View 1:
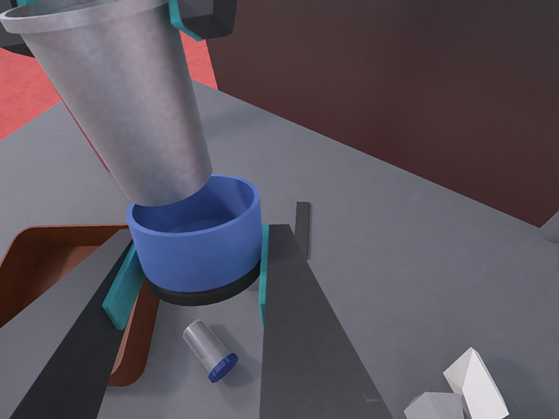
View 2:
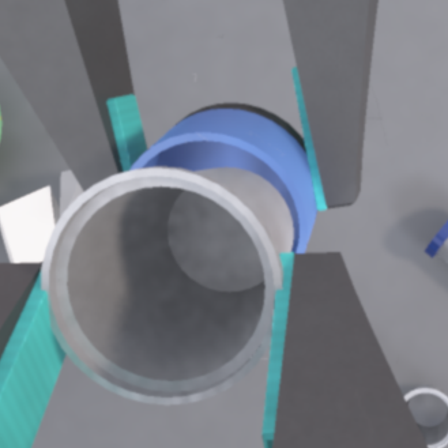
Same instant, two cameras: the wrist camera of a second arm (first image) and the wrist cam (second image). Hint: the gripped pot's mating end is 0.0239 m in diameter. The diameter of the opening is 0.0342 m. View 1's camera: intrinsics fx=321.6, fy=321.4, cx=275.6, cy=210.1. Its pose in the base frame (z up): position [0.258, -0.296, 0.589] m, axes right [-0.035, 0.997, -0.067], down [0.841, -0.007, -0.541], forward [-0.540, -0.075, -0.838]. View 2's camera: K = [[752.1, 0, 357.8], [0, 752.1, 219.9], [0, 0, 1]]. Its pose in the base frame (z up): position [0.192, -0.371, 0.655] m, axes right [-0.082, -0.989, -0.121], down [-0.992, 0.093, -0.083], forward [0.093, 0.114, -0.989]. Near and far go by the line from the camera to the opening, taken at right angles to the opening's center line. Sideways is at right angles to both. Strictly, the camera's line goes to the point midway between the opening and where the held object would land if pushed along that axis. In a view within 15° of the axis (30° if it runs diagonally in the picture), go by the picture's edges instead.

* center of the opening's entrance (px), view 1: (195, 199)
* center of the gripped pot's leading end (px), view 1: (169, 177)
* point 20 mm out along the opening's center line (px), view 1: (181, 131)
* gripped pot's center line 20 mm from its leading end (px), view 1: (139, 107)
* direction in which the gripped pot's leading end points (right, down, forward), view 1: [0.12, 0.73, 0.67]
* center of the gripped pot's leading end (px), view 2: (228, 232)
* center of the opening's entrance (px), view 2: (212, 225)
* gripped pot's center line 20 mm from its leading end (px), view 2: (202, 254)
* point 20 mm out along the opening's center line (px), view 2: (182, 271)
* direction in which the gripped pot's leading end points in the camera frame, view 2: [0.04, -0.16, 0.99]
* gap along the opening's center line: 8 mm
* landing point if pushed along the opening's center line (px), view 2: (237, 215)
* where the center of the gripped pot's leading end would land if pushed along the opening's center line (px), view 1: (175, 202)
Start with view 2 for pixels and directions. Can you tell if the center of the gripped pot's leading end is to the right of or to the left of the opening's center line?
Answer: right
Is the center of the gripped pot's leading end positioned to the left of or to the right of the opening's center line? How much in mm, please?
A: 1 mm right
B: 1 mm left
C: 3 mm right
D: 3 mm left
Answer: C
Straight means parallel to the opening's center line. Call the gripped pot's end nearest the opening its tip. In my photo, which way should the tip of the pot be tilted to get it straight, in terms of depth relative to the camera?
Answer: Toward the camera
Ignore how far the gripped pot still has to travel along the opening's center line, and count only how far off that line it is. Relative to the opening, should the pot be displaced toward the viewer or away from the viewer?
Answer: Away from the viewer
